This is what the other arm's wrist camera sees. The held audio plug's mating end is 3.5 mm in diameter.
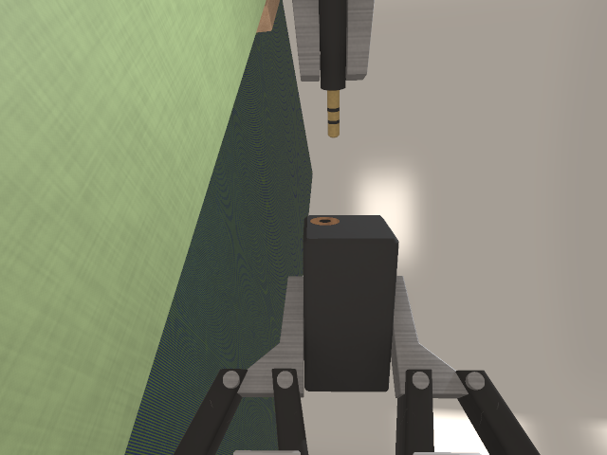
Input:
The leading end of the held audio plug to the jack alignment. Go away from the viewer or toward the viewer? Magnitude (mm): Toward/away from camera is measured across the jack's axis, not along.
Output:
away, 1.5 mm
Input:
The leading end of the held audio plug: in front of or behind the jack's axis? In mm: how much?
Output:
in front, 1.5 mm
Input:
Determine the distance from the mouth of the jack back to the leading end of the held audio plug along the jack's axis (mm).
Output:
26.8 mm
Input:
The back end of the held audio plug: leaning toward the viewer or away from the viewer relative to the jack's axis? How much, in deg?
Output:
toward, 16°
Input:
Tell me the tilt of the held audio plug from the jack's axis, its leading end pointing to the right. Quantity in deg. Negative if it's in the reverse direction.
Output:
1
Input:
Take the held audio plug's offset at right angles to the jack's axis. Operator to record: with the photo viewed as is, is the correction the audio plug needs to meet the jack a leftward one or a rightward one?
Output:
Leftward
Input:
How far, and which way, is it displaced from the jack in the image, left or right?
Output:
2.4 mm right
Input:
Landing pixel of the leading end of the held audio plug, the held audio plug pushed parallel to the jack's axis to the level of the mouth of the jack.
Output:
x=332, y=222
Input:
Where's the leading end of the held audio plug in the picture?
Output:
x=333, y=136
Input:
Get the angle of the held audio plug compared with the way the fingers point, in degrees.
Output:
21°
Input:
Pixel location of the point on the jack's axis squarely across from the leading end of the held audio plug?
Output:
x=325, y=136
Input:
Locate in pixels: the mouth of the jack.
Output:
x=324, y=221
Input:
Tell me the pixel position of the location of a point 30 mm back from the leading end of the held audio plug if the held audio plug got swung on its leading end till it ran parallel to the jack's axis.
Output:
x=335, y=24
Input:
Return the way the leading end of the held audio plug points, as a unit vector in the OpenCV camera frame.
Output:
[0.05, 0.84, 0.55]
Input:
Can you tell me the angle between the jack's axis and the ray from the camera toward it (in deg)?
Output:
74°
